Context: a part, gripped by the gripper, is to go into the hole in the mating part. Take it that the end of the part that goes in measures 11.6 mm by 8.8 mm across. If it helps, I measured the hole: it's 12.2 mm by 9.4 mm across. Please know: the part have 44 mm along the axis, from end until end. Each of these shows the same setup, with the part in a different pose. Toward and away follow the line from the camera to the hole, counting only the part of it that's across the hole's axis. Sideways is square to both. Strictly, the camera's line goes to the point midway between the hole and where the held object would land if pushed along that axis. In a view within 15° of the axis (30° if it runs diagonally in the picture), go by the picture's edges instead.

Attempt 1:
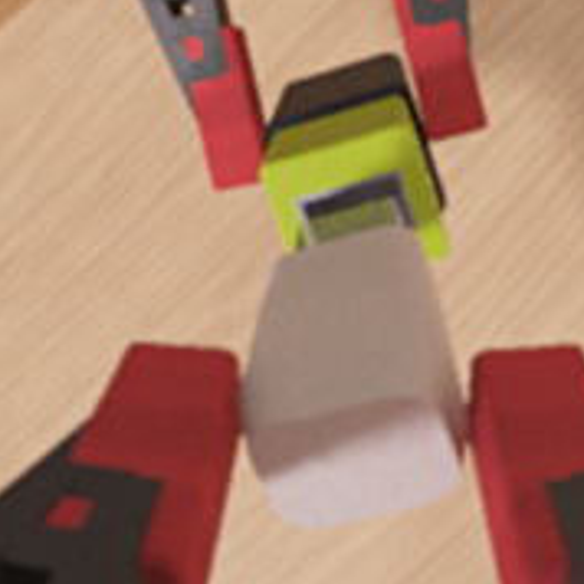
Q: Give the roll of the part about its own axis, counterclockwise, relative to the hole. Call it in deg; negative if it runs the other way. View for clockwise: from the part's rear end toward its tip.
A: 0.0
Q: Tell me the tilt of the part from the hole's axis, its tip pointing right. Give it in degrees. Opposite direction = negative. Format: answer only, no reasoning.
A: -0.1
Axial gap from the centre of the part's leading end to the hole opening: 5.7 mm

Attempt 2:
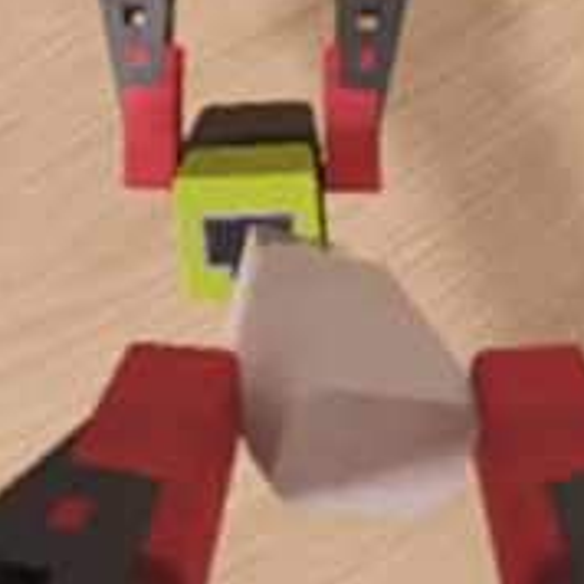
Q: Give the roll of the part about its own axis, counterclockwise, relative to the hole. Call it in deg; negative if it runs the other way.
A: -18.7
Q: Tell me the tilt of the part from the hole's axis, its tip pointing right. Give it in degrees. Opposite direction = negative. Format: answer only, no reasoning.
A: -6.7
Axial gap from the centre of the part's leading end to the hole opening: 16.2 mm

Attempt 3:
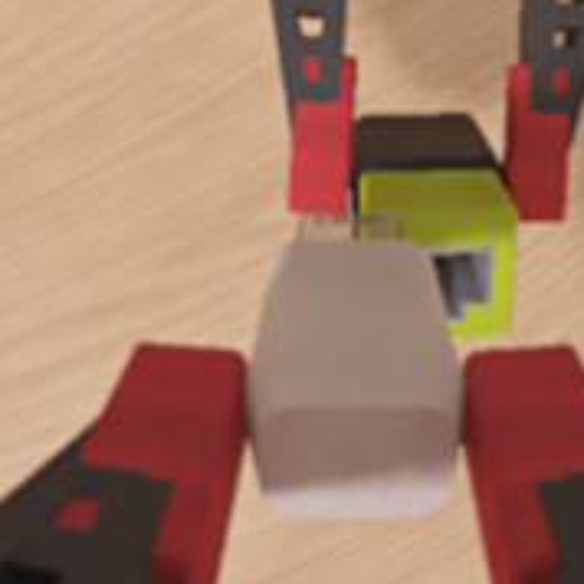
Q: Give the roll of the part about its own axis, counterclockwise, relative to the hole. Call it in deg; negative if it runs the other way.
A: -0.4
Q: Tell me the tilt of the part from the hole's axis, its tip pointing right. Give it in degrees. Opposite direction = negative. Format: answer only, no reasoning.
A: -1.2
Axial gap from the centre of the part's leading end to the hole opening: 5.2 mm

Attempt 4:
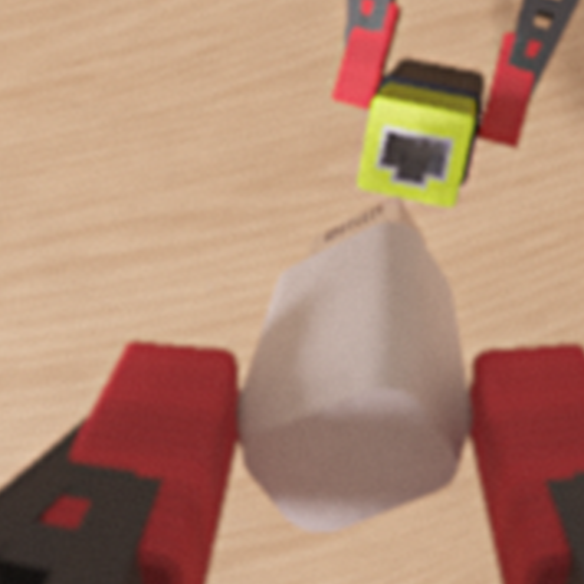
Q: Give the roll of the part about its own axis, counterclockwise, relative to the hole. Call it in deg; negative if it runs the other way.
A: 40.4
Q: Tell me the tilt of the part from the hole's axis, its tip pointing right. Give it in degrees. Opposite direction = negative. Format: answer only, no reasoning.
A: -7.6
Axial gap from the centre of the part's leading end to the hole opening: 59.7 mm

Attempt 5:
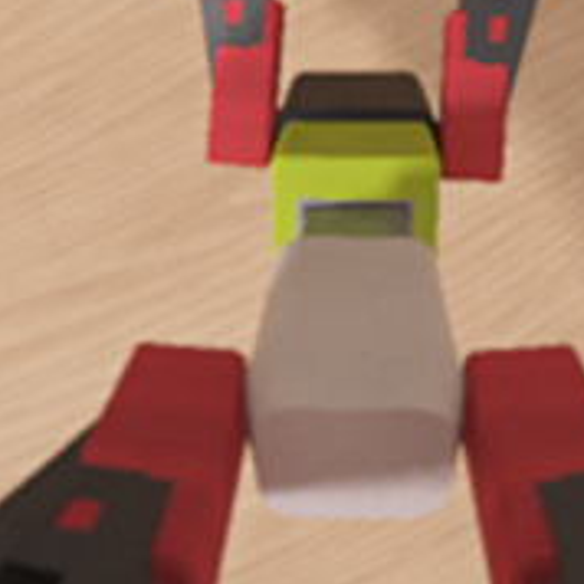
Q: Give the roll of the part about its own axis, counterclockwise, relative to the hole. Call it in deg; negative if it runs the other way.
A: 0.0
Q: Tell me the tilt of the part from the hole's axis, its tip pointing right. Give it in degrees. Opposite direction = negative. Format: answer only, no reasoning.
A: 0.0
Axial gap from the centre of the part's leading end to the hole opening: 0.1 mm

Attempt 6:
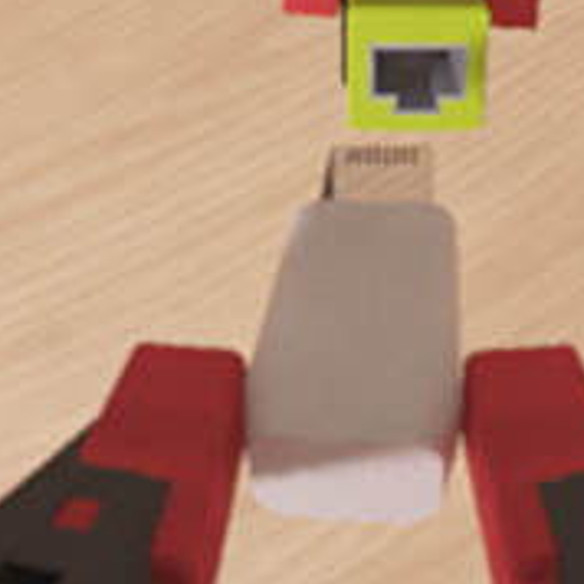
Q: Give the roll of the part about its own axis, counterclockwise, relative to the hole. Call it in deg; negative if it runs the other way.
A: 2.1
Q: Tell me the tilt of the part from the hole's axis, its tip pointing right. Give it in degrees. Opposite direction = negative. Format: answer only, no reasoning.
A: 4.7
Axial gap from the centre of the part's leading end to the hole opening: 23.5 mm
